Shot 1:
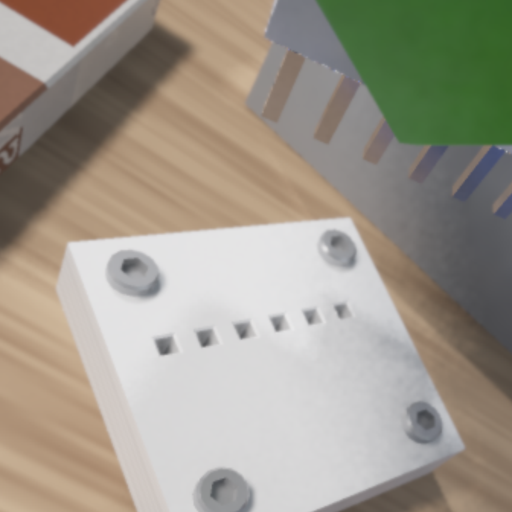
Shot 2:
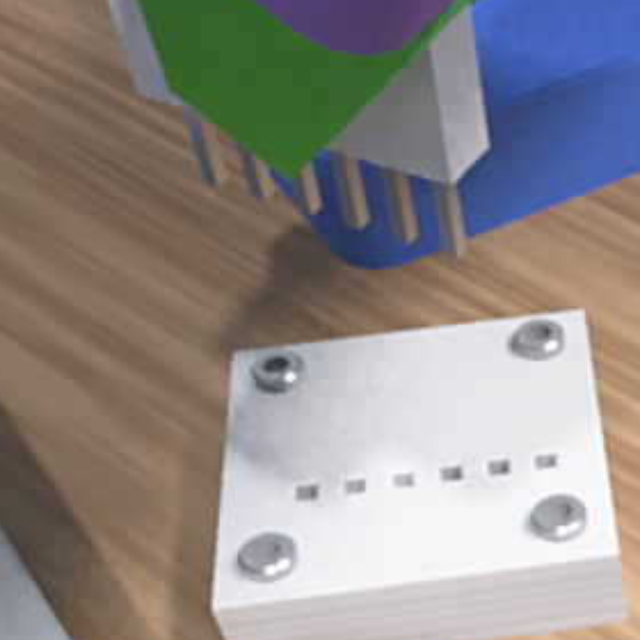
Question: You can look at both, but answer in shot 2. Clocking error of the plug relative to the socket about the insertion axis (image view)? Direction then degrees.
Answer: CW 33 deg
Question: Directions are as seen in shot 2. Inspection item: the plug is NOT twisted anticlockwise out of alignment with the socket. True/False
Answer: True
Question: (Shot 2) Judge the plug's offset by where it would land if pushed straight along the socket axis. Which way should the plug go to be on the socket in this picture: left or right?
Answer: right
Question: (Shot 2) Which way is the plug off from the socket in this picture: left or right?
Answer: left
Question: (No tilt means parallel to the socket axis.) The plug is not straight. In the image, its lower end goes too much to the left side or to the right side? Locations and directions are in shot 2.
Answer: left
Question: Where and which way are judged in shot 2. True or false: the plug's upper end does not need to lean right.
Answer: true
